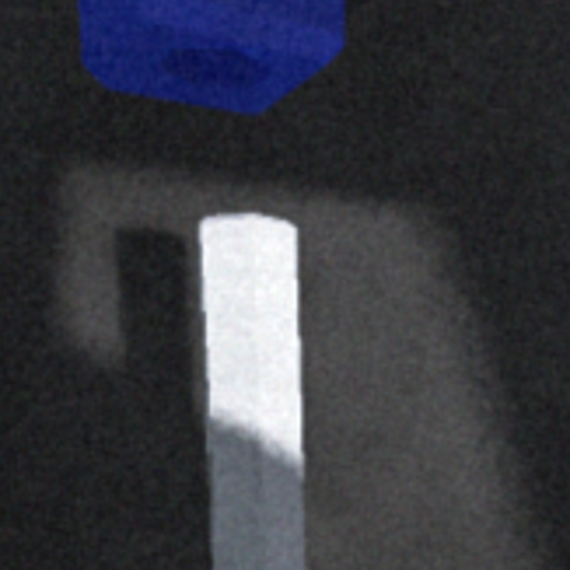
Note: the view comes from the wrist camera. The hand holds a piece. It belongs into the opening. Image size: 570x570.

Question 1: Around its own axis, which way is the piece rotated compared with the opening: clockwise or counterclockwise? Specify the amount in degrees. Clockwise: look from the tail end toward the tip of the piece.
counterclockwise, 12.1°

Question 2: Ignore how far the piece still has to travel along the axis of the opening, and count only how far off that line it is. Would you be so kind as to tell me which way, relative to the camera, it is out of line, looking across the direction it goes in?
Away from the camera

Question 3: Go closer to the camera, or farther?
Closer.

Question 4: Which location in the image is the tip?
(244, 224)

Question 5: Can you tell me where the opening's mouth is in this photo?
(215, 68)

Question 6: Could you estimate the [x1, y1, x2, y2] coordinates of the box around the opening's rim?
[159, 48, 271, 86]

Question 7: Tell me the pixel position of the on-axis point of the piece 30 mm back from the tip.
(255, 495)

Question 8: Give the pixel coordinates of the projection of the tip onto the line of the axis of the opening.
(219, 216)

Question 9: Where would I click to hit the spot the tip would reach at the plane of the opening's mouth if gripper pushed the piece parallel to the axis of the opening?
(241, 82)
